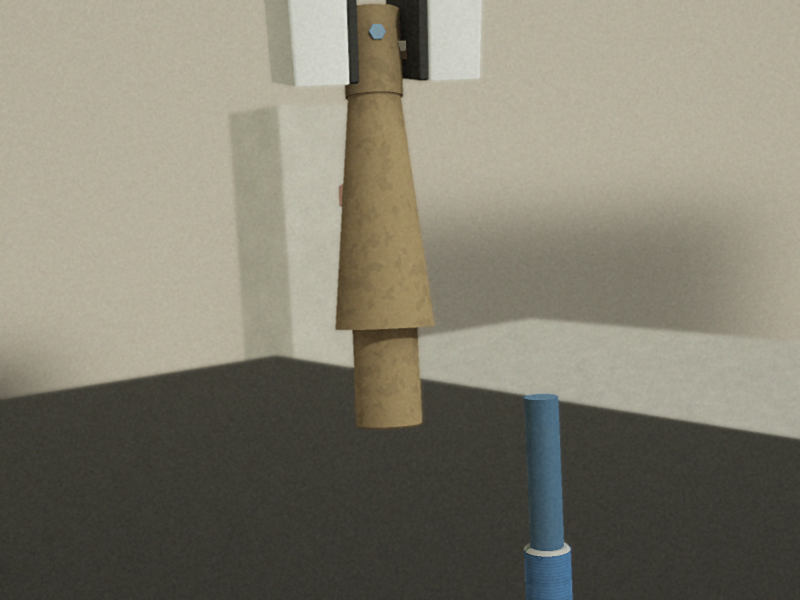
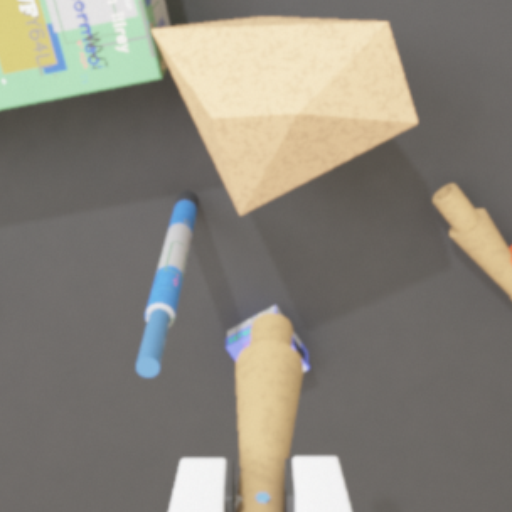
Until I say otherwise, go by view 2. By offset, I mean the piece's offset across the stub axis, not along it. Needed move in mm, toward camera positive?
-15.9 mm
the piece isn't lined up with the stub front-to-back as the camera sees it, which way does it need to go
back, away from the camera
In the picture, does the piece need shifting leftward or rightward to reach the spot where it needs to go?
It needs shifting leftward.
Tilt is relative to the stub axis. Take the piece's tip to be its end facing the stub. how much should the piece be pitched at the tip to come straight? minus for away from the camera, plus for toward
-6°
